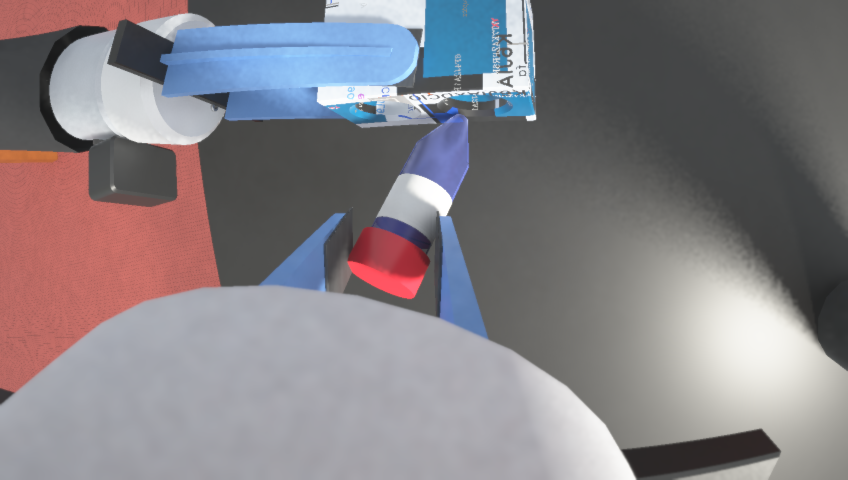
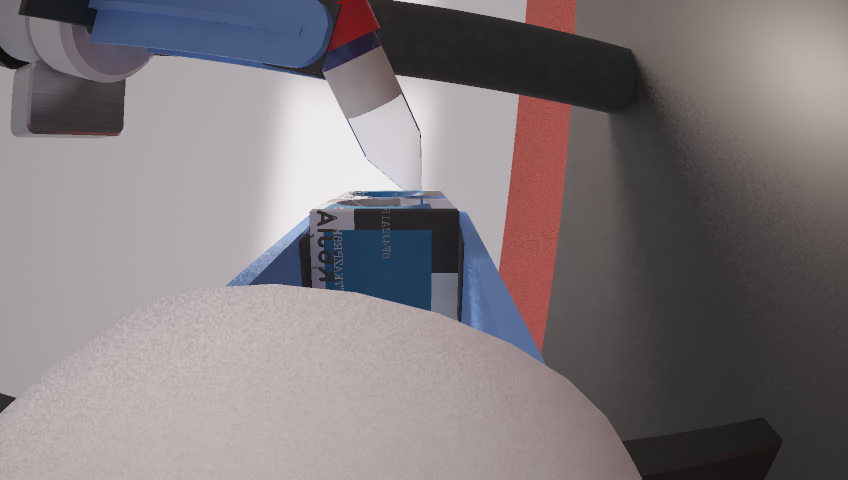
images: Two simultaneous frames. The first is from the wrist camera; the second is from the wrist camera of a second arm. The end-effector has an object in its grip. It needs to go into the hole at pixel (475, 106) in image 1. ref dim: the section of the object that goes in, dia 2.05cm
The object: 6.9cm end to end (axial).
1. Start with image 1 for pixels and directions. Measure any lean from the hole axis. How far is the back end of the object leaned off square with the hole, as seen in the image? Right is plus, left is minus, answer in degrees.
-21°
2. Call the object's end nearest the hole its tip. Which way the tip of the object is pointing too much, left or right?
It points too much to the right.
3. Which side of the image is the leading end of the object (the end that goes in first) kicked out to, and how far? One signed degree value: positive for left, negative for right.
-21°
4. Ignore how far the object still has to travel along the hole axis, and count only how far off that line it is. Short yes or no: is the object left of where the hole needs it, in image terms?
Yes
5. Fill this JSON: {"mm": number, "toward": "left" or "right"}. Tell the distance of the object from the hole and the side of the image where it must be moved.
{"mm": 5, "toward": "right"}
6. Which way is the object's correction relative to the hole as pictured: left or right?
Right
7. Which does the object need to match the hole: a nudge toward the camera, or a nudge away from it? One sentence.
It needs a nudge toward the camera.
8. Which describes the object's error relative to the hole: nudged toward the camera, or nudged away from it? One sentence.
It's nudged away from the camera.
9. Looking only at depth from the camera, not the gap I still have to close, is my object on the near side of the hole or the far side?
It's on the far side.
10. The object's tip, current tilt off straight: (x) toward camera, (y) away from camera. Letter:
y
